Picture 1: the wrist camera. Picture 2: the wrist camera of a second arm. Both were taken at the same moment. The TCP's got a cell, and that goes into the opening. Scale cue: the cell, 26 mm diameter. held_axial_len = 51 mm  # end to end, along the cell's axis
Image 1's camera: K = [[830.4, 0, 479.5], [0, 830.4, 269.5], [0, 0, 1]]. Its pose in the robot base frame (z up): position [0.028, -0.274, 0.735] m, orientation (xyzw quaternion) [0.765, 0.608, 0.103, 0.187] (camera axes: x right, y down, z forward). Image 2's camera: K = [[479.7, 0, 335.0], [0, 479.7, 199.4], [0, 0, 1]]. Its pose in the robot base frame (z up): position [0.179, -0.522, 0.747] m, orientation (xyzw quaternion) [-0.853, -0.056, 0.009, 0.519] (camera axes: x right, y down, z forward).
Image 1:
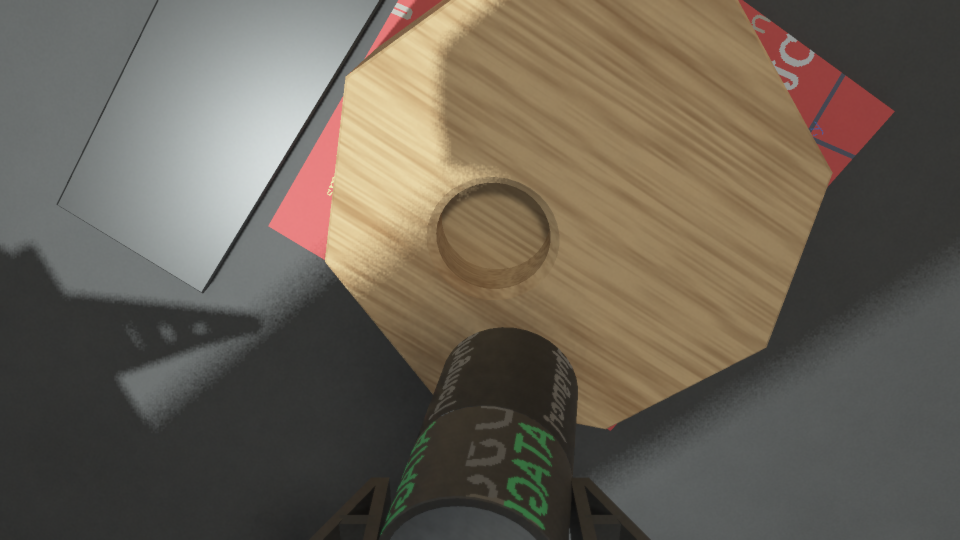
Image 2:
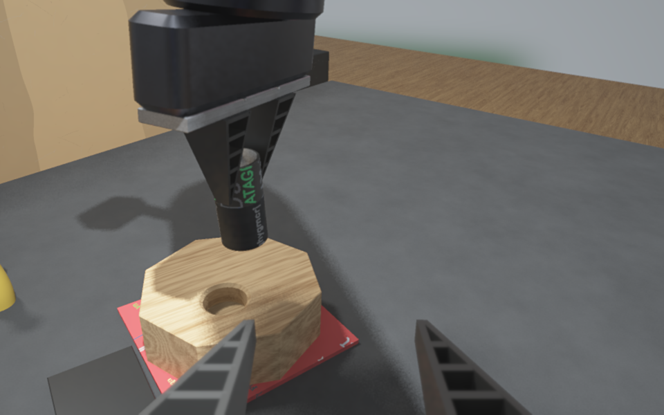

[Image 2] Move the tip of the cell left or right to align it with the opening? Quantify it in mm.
Left, 13.5 mm

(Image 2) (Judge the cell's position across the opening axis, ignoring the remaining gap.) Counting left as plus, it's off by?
-13.5 mm

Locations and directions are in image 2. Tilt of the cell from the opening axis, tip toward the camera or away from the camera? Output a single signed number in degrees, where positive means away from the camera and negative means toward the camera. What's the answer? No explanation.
+2.3

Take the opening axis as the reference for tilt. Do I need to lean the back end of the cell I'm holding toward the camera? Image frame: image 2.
No.
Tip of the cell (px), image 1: x=508, y=388
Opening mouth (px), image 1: x=492, y=240
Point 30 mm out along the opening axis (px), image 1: x=484, y=298
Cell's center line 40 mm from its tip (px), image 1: x=478, y=528
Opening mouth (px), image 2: x=225, y=298
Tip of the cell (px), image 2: x=244, y=238
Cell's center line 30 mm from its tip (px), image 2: x=238, y=191
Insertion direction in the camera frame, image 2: [-0.04, 0.89, 0.46]
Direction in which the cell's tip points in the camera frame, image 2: [0.02, 0.86, 0.51]
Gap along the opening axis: 42.6 mm
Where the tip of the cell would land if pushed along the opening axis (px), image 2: x=248, y=297
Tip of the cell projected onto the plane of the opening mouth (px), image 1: x=515, y=290

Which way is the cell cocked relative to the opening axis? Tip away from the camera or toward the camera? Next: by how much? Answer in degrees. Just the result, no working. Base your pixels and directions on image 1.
Away, 1.7°

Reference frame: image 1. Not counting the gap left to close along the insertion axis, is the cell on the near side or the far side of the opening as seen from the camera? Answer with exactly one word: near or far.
far
